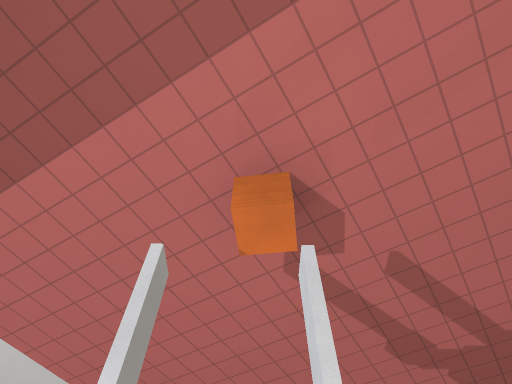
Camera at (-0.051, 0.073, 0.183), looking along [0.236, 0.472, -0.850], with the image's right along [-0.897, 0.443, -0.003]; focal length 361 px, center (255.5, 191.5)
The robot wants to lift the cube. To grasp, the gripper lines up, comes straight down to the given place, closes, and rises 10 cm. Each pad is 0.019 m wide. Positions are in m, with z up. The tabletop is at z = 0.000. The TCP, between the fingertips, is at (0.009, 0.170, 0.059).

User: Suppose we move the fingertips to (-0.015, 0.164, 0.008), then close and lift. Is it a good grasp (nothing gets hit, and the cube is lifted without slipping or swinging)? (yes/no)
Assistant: yes
